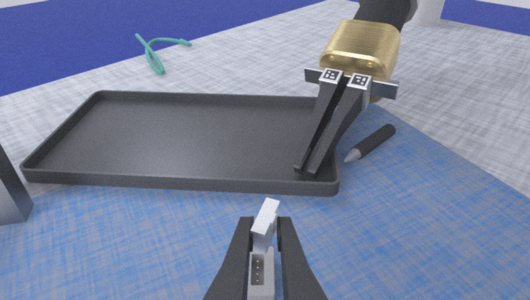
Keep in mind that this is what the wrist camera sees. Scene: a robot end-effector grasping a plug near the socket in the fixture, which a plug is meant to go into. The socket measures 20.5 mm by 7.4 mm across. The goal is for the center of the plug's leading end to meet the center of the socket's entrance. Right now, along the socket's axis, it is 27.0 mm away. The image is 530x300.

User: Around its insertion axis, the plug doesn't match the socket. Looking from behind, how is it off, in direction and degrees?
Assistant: Clockwise by 21°
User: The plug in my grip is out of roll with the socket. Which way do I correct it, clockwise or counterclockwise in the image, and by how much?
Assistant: Counterclockwise, by 21°.
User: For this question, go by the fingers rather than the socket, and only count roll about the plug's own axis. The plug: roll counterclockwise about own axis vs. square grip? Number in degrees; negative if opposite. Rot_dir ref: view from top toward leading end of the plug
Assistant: -21
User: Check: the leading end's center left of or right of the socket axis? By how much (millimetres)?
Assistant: 5 mm right
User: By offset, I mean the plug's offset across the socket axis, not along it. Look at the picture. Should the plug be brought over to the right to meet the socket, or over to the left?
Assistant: left
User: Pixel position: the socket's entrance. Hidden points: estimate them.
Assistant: (257, 269)
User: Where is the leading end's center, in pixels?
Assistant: (266, 237)
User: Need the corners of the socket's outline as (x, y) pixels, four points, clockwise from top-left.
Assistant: (251, 253), (264, 253), (264, 285), (250, 285)
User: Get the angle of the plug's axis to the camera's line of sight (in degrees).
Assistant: 34
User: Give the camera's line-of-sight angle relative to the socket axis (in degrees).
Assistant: 35
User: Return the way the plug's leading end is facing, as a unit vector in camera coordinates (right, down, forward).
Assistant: [0.02, 0.74, 0.67]
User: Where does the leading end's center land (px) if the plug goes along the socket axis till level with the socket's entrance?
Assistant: (266, 268)
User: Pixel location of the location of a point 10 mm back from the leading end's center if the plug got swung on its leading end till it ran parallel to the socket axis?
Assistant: (266, 224)
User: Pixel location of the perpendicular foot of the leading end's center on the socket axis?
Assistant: (256, 237)
